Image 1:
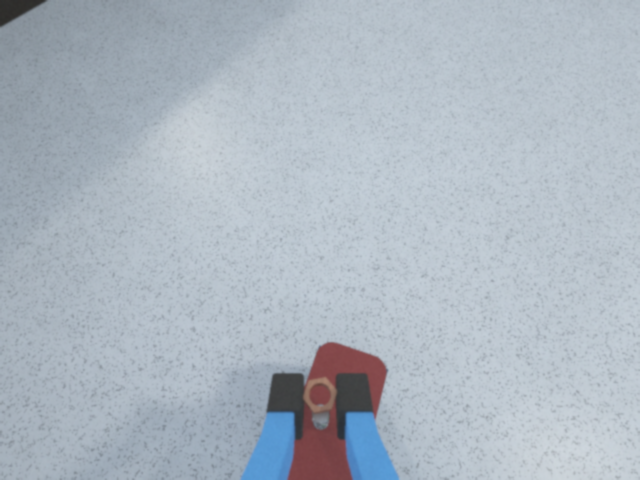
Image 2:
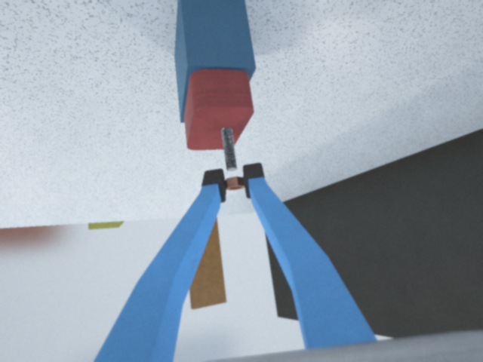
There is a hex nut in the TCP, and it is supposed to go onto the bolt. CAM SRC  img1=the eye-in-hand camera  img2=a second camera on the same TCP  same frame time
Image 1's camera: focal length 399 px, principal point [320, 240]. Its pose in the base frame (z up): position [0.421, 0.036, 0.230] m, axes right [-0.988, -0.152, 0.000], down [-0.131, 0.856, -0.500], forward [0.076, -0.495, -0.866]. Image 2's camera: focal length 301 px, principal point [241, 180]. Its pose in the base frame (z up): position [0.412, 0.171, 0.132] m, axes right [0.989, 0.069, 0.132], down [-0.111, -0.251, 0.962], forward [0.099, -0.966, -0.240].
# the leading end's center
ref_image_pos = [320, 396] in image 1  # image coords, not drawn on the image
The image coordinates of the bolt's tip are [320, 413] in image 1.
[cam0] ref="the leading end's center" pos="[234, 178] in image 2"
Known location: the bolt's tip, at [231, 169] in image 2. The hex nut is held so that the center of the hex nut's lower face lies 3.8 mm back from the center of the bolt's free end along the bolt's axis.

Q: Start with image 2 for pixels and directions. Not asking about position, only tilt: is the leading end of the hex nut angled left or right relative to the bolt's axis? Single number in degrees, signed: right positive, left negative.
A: 0.0
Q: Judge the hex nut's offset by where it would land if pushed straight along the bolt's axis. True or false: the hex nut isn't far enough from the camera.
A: False
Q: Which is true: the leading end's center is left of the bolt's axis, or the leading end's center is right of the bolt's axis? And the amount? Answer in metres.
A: Right, 0.001 m
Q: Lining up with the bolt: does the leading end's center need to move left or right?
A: Left
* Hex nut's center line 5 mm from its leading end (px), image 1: [320, 394]
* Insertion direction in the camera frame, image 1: [0.00, 0.50, 0.87]
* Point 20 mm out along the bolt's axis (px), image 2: [236, 207]
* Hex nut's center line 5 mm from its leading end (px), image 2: [235, 187]
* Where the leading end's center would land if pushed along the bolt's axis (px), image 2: [233, 172]
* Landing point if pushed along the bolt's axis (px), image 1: [320, 398]
